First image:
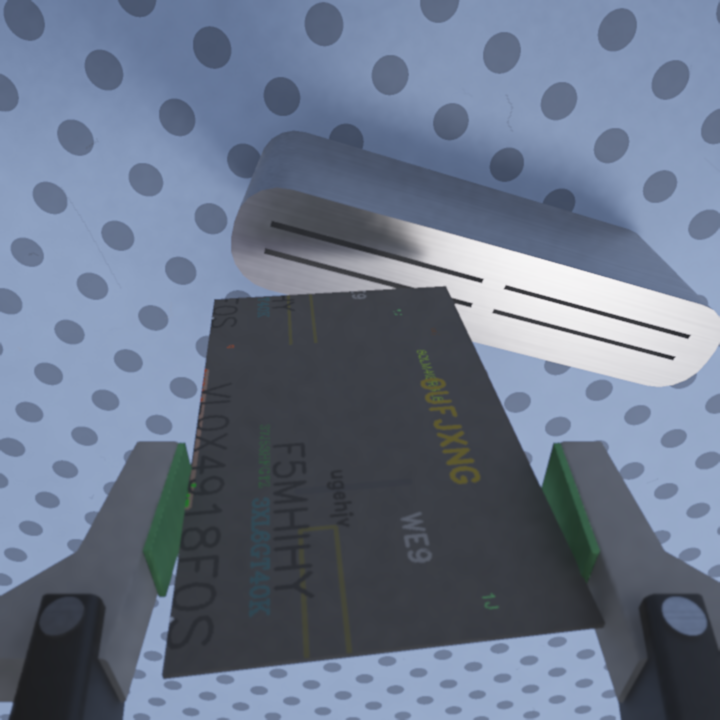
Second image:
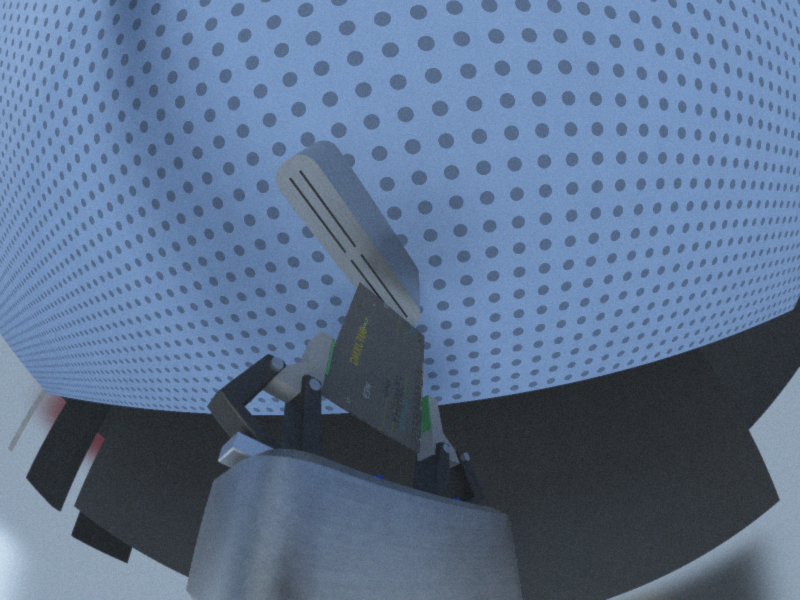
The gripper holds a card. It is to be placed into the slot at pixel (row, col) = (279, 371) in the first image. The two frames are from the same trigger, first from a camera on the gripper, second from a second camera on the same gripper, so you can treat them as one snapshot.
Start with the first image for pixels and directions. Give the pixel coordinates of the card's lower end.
[332, 293]

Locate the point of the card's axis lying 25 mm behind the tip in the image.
[342, 356]

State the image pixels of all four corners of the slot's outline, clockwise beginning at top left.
[268, 248], [470, 302], [468, 307], [266, 254]

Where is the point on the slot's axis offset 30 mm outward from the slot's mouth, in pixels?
[375, 343]

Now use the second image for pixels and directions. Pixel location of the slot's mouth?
[385, 287]

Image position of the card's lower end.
[393, 310]

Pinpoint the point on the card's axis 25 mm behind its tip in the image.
[388, 335]

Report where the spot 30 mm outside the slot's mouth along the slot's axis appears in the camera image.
[381, 318]

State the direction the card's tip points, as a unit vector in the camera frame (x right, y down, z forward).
[0.08, -0.52, 0.85]

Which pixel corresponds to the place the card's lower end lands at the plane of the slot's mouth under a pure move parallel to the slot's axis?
[394, 298]

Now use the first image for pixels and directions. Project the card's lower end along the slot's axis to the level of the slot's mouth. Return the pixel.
[333, 270]

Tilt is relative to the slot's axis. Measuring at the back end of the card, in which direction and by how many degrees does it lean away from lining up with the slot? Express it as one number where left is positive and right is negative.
-6°

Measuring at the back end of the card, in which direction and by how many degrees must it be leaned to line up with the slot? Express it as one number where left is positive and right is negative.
+6°

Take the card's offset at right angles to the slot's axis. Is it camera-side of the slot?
Yes.

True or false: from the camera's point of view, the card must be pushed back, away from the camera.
True

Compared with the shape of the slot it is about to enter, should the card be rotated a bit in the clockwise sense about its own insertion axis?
Yes

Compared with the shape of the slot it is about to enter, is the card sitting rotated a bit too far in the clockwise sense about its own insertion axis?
No

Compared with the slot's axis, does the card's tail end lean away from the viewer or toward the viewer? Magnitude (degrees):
2° away

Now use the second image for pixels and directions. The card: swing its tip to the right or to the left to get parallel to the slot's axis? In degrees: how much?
4° left

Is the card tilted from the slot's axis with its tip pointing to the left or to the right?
Right
